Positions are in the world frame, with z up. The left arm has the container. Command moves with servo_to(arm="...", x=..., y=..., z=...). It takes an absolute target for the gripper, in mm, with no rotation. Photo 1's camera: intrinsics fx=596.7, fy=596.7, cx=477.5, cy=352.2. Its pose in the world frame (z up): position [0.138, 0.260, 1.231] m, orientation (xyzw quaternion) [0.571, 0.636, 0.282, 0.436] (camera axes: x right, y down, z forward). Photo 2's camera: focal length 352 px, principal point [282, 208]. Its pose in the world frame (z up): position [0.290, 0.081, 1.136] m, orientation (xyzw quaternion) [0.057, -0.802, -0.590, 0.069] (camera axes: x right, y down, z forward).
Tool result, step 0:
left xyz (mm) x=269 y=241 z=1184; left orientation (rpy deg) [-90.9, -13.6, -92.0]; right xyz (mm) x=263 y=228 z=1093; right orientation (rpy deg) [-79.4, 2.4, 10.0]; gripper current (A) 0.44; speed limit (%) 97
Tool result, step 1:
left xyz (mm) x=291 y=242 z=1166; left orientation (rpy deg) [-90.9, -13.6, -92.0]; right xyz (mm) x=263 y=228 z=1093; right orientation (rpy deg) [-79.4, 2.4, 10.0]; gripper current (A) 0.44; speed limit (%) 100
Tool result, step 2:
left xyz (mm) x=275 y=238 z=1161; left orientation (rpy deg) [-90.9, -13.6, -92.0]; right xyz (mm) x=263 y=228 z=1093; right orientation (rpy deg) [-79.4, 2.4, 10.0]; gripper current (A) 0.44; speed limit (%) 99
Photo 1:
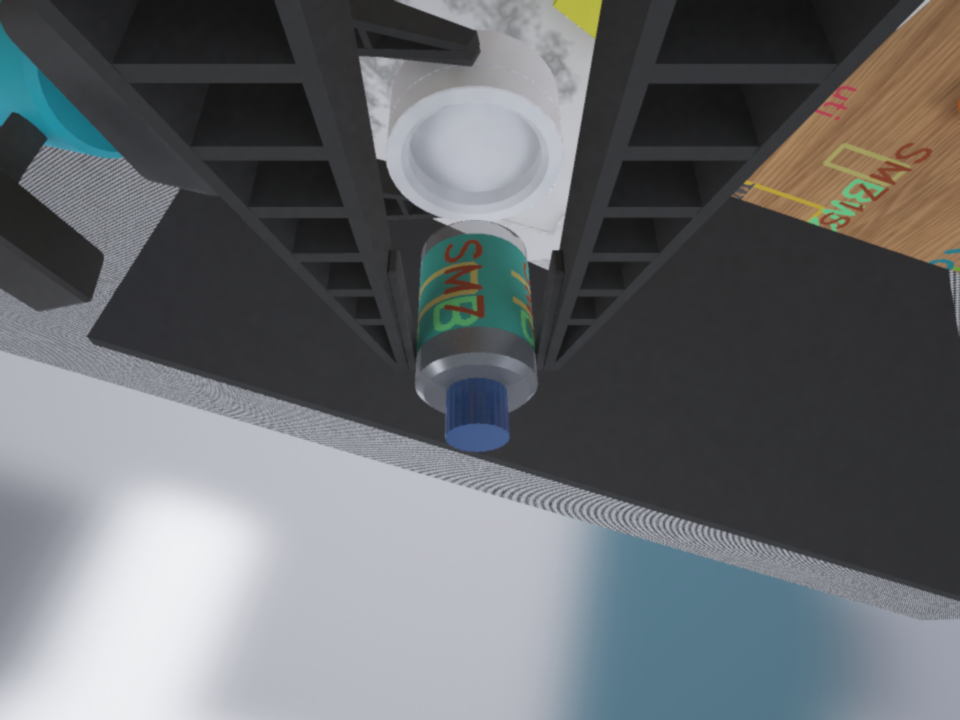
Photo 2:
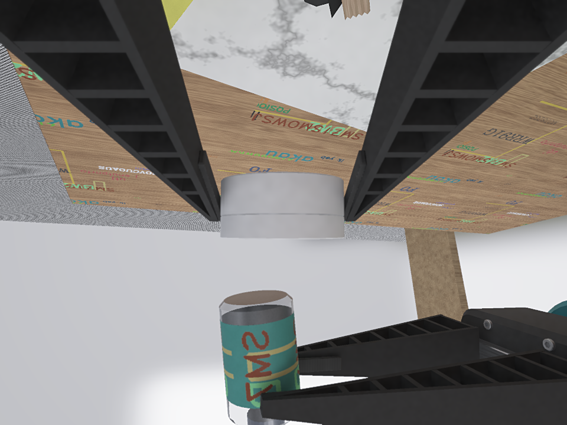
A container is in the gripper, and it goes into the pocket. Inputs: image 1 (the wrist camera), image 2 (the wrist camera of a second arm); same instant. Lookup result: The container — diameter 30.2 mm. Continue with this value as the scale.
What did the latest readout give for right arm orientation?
[-79.4, 2.4, 10.0]
